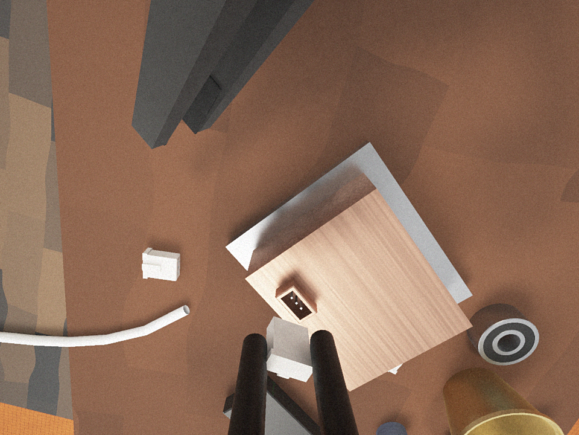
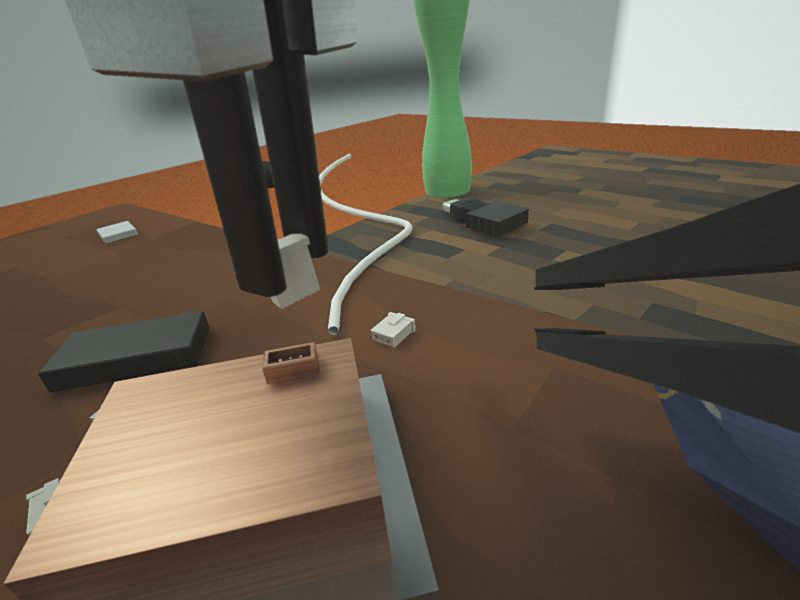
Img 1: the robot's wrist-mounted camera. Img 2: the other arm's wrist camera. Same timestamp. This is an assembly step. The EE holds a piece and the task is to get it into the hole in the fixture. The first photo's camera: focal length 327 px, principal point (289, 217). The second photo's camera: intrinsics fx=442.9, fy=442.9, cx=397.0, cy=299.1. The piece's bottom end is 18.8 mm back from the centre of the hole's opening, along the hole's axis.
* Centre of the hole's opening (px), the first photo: (296, 305)
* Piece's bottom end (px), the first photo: (287, 327)
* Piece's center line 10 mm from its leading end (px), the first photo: (288, 352)
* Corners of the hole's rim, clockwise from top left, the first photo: (280, 298), (292, 290), (312, 312), (300, 320)
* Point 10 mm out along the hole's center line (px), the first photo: (296, 322)
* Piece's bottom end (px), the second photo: (296, 296)
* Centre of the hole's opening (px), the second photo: (289, 354)
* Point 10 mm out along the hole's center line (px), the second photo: (281, 325)
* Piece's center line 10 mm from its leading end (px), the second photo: (286, 264)
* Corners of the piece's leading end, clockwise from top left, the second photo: (272, 302), (311, 284), (320, 290), (281, 309)
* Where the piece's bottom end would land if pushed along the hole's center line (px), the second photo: (309, 352)
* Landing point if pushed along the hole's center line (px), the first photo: (288, 293)

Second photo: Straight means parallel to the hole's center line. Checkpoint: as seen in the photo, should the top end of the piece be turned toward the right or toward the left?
right

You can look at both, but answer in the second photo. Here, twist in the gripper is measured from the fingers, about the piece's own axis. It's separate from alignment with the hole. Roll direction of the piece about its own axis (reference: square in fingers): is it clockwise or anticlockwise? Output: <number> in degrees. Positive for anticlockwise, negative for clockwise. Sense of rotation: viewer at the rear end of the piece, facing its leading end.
-28

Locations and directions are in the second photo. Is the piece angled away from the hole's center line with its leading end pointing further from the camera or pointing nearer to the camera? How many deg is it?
0 degrees

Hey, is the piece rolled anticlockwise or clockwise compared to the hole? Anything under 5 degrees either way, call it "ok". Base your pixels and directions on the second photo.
Anticlockwise

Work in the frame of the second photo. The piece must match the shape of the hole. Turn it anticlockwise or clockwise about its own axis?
Clockwise
